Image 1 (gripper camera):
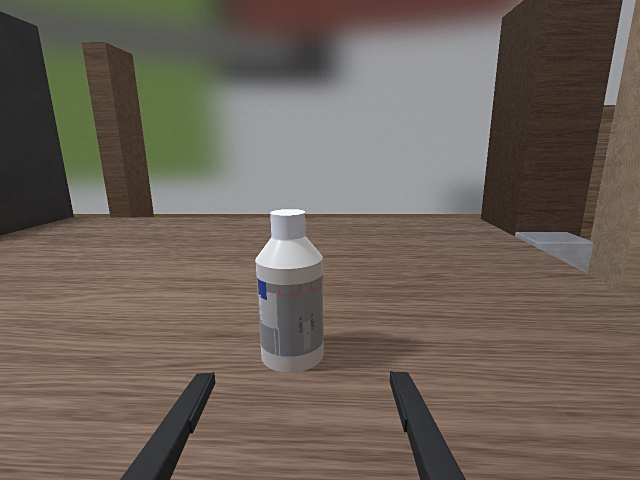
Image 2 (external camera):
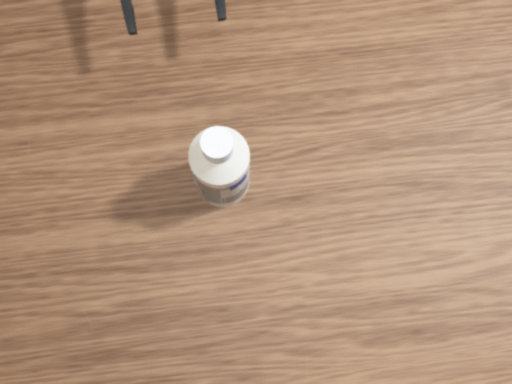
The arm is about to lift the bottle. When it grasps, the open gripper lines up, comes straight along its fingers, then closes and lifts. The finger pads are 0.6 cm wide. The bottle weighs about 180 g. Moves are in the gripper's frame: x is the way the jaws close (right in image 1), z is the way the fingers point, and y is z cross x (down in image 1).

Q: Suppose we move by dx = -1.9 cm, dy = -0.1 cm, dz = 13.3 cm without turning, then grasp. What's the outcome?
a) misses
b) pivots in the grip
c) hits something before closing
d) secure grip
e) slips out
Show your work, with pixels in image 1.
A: Open fingertips: (239, 274) and (336, 273)
Their height above the table: 7.9 cm
Way in: clear.
The fingers overlap it by 2.1 cm from their tips.
Width at the pads: 5.2 cm
Once gripped, the pads press on it about 20° from head-on.
Weight: about 180 g
Center of mass: (290, 298)
The pads can hold that.
Answer: d

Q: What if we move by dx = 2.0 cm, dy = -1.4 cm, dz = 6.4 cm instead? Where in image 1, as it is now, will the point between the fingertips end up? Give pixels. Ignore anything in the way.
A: (339, 292)

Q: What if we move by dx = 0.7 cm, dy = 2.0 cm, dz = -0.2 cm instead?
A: (317, 416)
